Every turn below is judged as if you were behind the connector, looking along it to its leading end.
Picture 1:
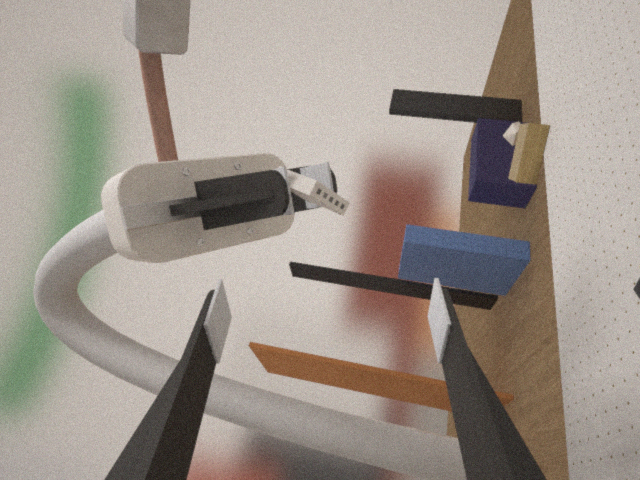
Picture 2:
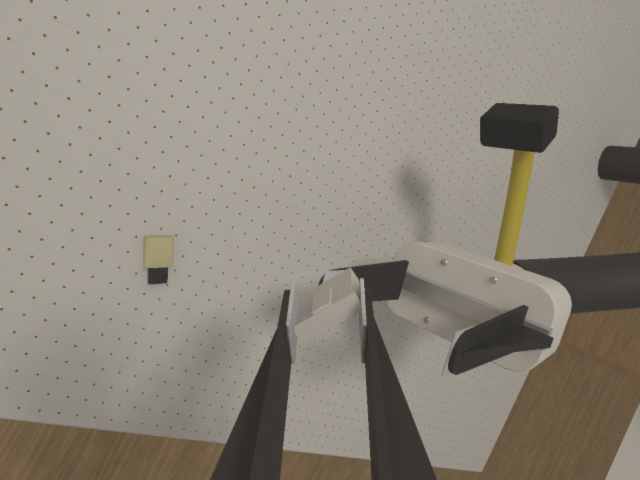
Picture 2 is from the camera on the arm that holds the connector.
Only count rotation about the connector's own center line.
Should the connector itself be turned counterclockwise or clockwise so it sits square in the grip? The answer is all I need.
clockwise
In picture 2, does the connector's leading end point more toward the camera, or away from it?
away
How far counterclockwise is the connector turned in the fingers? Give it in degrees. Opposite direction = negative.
32
